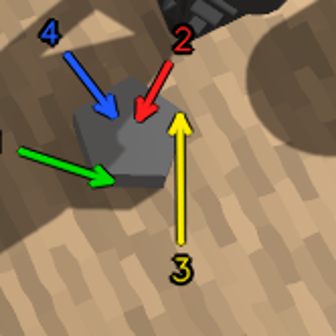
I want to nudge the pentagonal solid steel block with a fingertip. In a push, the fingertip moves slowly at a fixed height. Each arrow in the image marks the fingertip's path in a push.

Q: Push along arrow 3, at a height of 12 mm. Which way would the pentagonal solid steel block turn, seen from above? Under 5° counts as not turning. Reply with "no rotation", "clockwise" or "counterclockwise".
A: counterclockwise
